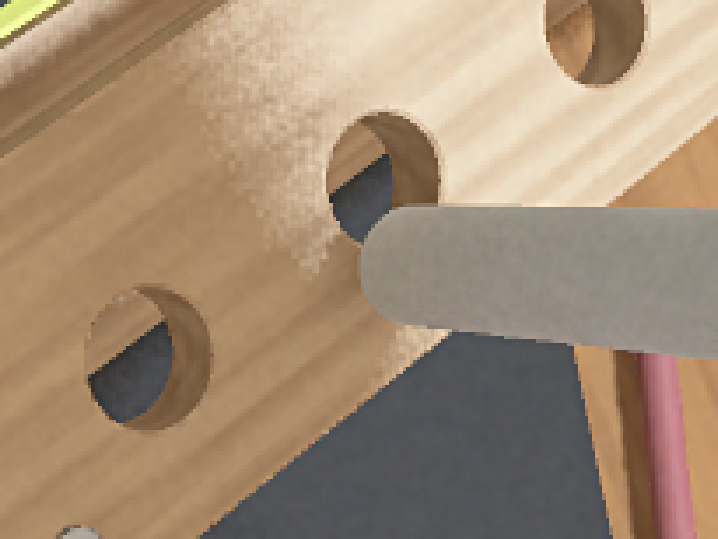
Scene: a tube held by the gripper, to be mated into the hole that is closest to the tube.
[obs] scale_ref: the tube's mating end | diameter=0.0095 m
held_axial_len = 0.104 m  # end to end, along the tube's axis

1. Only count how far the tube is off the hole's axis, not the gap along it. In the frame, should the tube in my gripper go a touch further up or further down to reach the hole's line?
up
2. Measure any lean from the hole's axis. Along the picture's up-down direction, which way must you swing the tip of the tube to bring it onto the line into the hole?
Downward
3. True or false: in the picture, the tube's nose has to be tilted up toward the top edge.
False
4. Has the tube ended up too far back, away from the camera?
No
